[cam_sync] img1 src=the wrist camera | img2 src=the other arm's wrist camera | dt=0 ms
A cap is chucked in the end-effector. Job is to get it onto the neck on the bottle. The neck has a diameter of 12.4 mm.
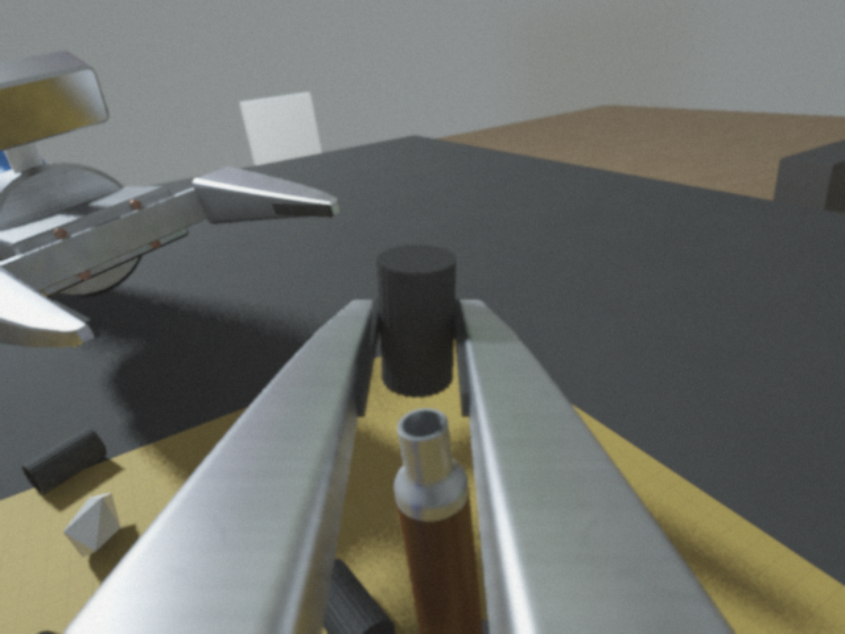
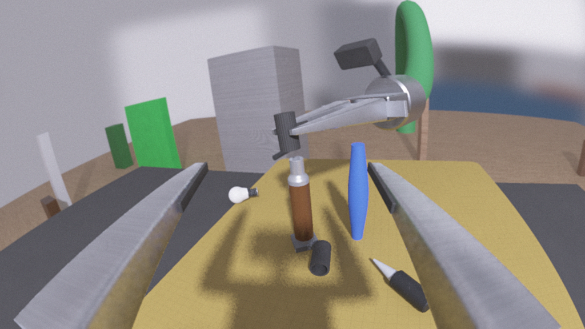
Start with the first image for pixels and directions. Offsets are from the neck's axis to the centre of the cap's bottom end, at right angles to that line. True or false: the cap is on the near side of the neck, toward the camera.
False
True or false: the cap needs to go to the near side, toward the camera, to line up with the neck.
True
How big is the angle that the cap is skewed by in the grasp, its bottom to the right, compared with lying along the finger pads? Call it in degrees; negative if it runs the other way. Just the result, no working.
0
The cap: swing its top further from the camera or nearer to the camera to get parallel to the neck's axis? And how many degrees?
1° further
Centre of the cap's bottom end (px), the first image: (417, 377)
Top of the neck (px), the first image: (422, 423)
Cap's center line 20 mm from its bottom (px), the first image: (416, 302)
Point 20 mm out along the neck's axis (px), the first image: (412, 351)
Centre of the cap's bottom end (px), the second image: (290, 149)
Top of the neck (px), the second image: (296, 158)
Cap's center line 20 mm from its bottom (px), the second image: (286, 125)
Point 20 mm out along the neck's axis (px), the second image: (293, 136)
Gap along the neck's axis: 9.9 mm
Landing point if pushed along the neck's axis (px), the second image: (291, 160)
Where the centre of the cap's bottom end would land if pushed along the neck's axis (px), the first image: (422, 410)
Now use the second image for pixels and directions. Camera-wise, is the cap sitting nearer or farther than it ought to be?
nearer
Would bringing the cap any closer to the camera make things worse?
Yes
